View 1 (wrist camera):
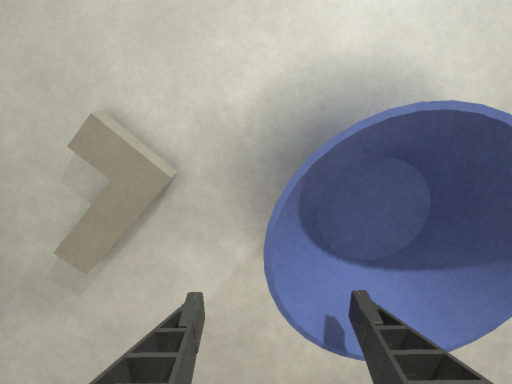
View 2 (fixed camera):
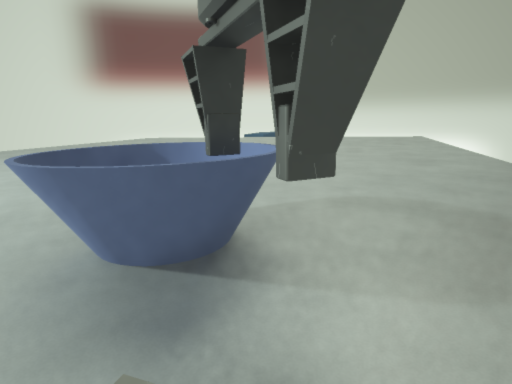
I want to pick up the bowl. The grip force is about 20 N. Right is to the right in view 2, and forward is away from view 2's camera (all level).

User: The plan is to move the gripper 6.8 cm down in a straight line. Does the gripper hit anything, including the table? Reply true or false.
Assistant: true
